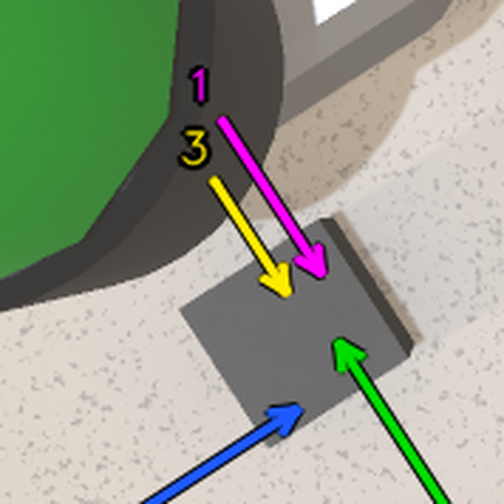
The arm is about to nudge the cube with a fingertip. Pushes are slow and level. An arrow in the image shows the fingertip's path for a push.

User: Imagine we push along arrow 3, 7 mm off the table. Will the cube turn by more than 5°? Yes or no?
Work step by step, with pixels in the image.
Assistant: The push goes from (214, 180) to (285, 291).
In the image, it goes mostly down.
The center of mass is at (302, 327). Projected to the push's height, it's at (307, 323).
The push's line passes through the center of mass.
Pushing down, through the center of mass, slides it with almost no turn.
Answer: No
